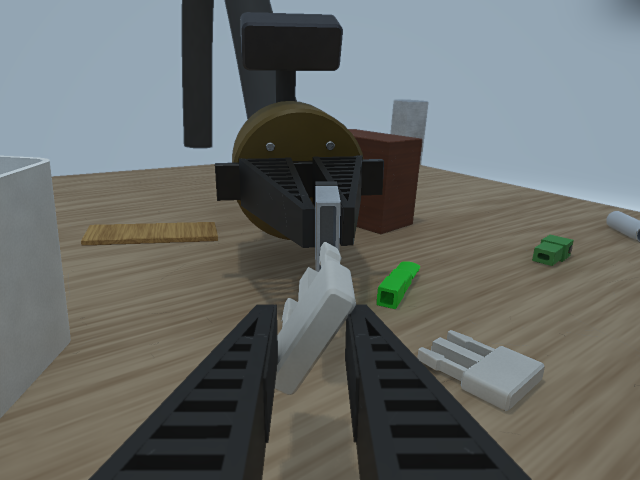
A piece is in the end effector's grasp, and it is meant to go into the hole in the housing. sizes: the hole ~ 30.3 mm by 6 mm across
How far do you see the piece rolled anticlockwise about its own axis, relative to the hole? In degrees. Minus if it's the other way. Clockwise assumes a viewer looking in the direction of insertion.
-30
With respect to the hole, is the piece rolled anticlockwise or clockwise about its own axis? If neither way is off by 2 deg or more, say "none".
Clockwise
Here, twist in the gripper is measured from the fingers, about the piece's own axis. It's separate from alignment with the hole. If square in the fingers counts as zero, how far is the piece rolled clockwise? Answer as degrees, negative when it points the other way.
+30
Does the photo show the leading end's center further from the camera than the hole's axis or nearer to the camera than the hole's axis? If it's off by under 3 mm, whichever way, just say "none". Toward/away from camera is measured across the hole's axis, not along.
Further
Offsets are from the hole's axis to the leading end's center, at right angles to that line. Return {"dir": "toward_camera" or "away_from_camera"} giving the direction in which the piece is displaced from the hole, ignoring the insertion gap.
{"dir": "away_from_camera"}
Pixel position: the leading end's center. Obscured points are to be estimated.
(310, 277)
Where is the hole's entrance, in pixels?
(327, 244)
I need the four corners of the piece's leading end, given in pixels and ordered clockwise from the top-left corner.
(324, 241), (338, 249), (298, 311), (284, 303)
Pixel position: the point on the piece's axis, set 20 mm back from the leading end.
(310, 304)
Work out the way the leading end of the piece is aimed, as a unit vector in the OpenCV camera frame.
[-0.01, -0.34, 0.94]
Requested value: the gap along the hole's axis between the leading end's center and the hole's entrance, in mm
20.9 mm
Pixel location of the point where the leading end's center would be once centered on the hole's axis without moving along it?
(329, 266)
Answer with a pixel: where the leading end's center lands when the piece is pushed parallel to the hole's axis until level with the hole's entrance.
(311, 254)
